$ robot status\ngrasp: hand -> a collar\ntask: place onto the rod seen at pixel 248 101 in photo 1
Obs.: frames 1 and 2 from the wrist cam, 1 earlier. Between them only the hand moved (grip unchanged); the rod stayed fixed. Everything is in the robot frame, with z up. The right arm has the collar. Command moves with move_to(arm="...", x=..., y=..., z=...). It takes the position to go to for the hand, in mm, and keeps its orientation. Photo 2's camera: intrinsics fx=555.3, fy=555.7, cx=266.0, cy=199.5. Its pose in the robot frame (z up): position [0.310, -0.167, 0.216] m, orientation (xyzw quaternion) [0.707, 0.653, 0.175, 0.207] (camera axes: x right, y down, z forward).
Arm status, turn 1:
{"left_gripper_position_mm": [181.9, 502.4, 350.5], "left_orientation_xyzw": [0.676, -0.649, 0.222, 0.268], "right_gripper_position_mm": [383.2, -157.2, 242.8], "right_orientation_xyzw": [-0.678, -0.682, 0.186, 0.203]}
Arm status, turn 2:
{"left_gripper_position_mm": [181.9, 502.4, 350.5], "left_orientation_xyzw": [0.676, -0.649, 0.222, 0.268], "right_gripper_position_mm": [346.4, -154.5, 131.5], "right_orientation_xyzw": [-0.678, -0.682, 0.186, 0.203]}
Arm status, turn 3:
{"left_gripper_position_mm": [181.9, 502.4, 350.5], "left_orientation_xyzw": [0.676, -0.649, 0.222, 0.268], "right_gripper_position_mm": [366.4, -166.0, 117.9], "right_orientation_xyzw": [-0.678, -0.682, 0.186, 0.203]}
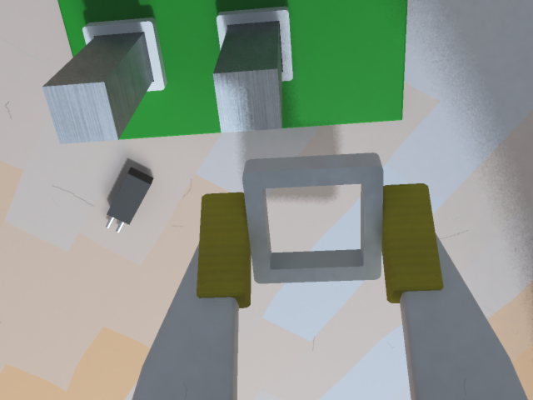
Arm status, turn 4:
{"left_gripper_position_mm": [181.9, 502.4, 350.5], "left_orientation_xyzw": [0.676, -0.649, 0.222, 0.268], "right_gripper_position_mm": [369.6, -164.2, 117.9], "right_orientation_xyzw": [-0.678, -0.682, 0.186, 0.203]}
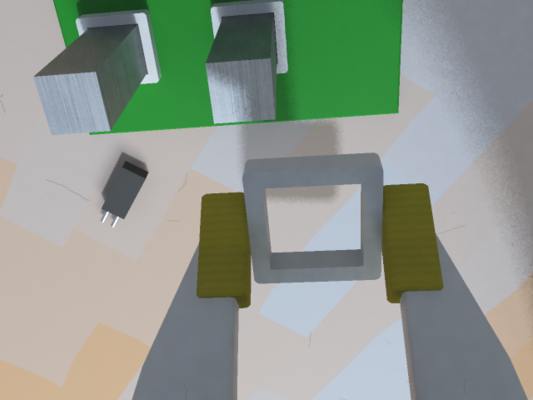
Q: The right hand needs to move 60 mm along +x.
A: move_to(arm="right", x=429.6, y=-164.2, z=117.9)

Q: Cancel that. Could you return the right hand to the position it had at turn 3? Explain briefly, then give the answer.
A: Now at [369.6, -164.2, 117.9]
Move by [-3.2, -1.8, 0.0]
x: 369.6 - 3.2 = 366.4
y: -164.2 - 1.8 = -166.0
z: 117.9 + 0.0 = 117.9
Final answer: move_to(arm="right", x=366.4, y=-166.0, z=117.9)
